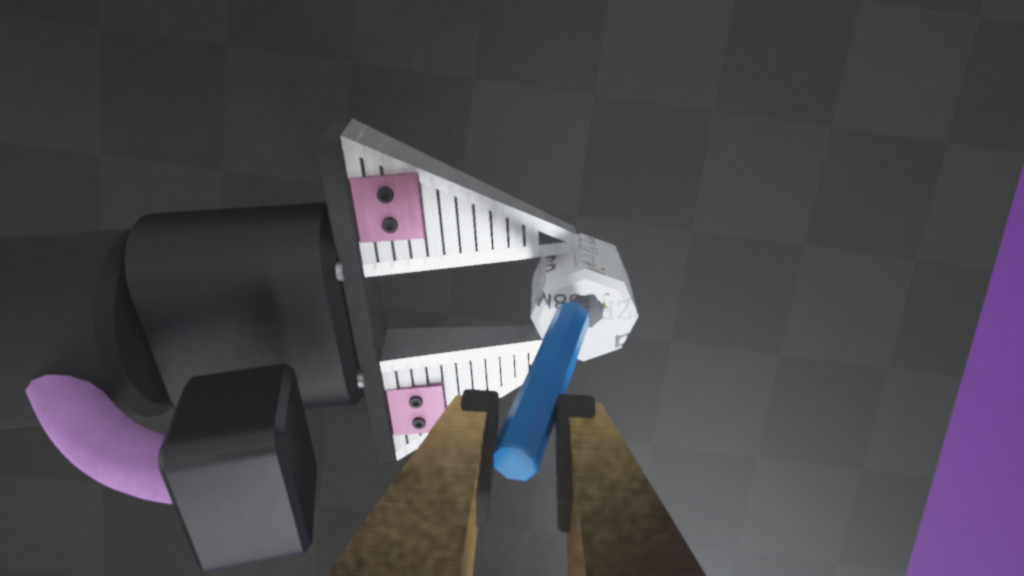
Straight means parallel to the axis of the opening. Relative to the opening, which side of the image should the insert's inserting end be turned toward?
Left
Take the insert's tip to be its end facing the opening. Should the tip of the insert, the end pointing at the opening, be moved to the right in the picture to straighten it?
No
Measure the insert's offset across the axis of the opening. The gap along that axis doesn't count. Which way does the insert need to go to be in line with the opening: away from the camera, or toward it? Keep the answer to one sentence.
It needs to go away from the camera.
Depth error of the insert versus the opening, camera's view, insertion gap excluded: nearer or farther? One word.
nearer
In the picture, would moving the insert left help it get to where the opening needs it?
No
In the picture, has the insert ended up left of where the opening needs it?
Yes
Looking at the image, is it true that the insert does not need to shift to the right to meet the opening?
No
